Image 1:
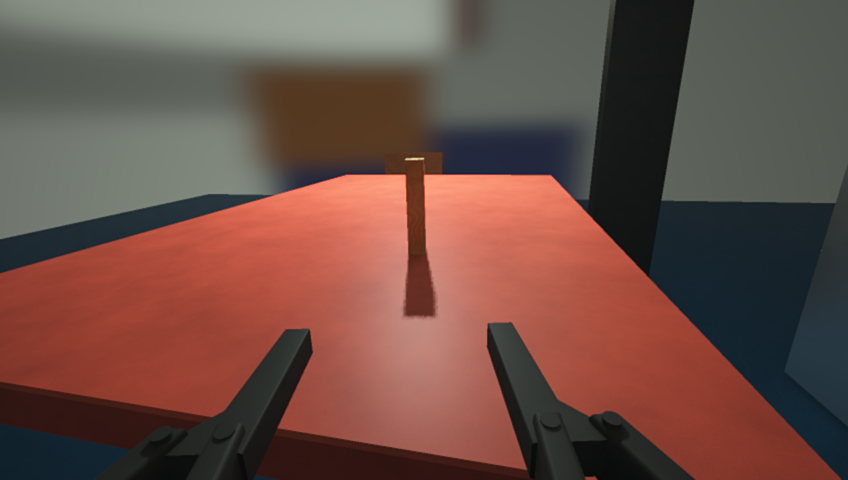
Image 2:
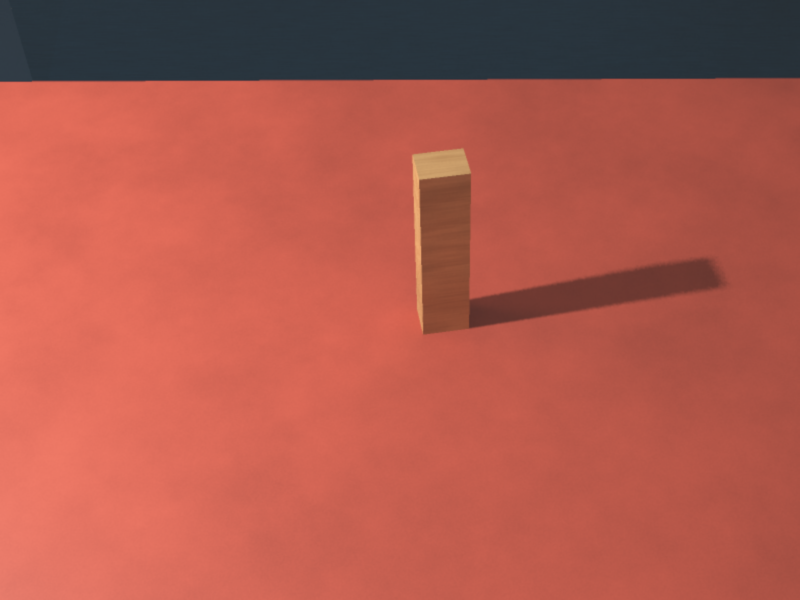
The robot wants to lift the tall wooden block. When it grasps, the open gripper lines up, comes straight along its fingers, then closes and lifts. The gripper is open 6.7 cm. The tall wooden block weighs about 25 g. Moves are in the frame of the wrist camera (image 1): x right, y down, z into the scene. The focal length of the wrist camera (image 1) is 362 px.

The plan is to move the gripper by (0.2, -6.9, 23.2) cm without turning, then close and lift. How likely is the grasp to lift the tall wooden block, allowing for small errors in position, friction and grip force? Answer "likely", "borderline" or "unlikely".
borderline

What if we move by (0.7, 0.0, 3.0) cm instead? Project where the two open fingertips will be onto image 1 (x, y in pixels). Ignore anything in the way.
(346, 323) and (490, 318)

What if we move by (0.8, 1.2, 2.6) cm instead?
(347, 352) and (495, 348)

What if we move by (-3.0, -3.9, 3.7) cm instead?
(272, 238) and (411, 234)

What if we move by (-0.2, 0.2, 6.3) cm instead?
(344, 312) and (464, 309)

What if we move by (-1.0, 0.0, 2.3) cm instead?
(304, 326) and (455, 322)

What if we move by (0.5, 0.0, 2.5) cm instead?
(339, 325) and (488, 321)

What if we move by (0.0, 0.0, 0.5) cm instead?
(315, 337) and (484, 332)
